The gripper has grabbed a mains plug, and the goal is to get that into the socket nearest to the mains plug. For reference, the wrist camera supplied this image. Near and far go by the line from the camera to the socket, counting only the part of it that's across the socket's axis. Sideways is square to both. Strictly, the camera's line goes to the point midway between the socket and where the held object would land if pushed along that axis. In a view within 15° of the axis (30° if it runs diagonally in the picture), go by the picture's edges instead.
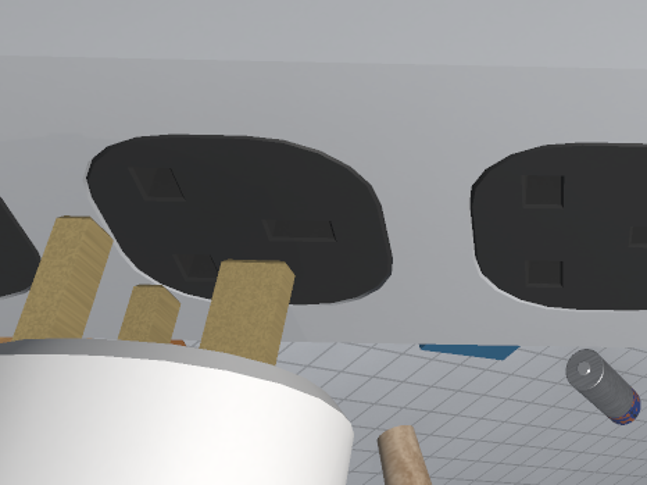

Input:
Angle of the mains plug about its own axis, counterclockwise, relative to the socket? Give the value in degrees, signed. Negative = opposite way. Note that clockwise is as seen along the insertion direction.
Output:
4

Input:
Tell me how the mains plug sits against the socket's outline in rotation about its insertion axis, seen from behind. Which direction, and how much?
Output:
Counterclockwise, 4 degrees

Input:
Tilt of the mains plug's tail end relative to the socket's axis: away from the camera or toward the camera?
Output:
away

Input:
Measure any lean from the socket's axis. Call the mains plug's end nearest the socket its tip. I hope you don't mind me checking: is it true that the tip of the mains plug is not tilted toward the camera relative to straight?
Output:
No

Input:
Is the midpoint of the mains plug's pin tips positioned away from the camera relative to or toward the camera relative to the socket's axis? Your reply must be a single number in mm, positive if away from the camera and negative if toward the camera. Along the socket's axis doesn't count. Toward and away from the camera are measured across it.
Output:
-12.8

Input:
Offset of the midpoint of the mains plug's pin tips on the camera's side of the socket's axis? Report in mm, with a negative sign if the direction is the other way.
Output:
12.8

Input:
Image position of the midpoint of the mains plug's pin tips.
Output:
[200, 262]

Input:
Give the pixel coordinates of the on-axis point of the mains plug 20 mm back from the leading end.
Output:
[153, 434]

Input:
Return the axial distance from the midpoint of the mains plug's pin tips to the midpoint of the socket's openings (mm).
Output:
12.8 mm

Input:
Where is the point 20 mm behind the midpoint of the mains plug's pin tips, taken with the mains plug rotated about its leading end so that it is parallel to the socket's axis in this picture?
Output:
[151, 426]

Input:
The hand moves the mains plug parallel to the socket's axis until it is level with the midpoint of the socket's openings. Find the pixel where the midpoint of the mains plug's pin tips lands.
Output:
[226, 175]
